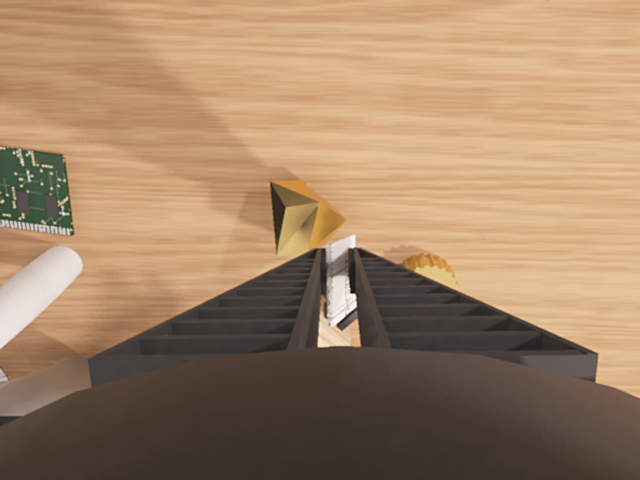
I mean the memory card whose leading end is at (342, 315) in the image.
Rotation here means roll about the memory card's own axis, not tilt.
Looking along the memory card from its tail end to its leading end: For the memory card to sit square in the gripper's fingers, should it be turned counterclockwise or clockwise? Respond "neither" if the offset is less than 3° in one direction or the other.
Counterclockwise
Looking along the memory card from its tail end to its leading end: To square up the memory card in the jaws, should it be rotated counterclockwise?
Yes
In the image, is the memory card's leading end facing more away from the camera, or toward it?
Away
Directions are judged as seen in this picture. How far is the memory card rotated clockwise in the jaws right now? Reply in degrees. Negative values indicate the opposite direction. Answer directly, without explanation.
25
